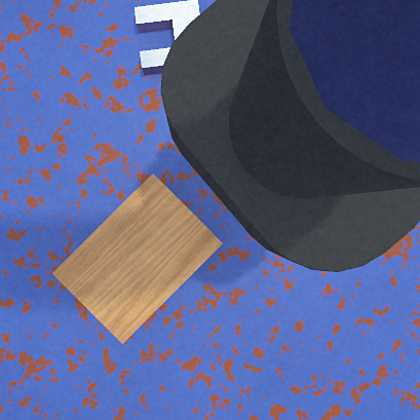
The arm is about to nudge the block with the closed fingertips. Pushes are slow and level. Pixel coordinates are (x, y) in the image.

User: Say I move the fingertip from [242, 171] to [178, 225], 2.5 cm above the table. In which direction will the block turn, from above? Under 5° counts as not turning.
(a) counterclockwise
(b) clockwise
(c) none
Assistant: c
